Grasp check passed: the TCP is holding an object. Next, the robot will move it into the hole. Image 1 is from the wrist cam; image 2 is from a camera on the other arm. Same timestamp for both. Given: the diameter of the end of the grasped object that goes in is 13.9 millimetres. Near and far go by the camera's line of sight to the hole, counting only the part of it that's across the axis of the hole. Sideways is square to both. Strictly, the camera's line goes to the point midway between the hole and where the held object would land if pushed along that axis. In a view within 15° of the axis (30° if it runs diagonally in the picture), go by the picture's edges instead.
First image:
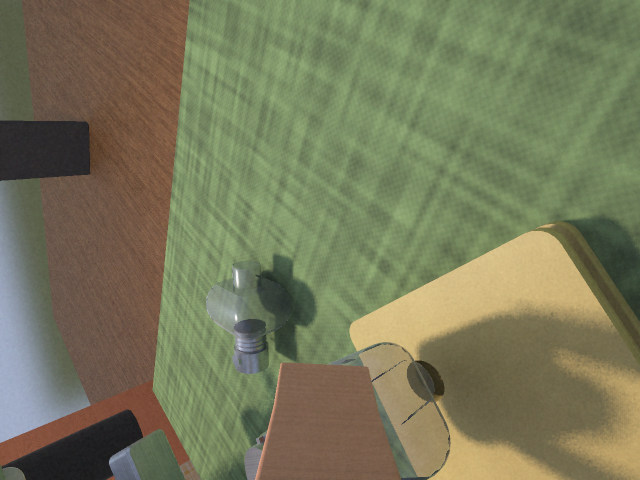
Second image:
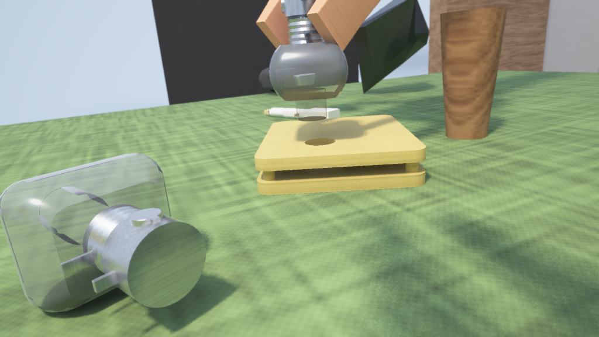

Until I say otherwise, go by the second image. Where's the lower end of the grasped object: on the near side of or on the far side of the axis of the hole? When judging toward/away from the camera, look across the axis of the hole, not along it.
Far side
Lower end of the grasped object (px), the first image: [415, 381]
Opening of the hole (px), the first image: [424, 381]
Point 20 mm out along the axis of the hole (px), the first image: [387, 409]
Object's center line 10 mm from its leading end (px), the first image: [395, 395]
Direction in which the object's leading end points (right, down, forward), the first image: [0.73, -0.18, 0.66]
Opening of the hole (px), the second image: [320, 141]
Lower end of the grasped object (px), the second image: [312, 118]
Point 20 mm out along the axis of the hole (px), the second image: [317, 97]
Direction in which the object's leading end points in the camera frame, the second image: [0.07, 0.95, 0.29]
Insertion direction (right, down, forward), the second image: [0.07, 0.95, 0.29]
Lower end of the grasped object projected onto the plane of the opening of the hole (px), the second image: [313, 139]
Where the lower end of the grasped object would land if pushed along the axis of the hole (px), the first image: [432, 368]
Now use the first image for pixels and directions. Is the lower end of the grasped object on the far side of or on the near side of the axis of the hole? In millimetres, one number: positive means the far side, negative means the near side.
-6.0
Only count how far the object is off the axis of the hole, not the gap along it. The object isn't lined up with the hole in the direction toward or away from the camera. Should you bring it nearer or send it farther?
Farther
